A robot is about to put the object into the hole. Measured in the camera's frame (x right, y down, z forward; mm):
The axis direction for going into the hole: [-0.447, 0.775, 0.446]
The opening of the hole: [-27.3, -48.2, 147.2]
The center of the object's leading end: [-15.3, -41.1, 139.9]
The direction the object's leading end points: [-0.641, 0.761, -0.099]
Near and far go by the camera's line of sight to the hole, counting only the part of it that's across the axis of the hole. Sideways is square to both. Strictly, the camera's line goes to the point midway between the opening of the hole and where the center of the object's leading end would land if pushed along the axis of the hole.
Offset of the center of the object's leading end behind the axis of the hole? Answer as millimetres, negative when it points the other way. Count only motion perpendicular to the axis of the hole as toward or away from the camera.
-10.2
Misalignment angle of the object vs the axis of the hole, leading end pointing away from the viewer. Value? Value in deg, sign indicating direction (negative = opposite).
-29
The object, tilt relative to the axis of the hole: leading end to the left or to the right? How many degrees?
Left, 18 deg
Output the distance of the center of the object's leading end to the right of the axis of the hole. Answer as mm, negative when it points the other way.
+11.5
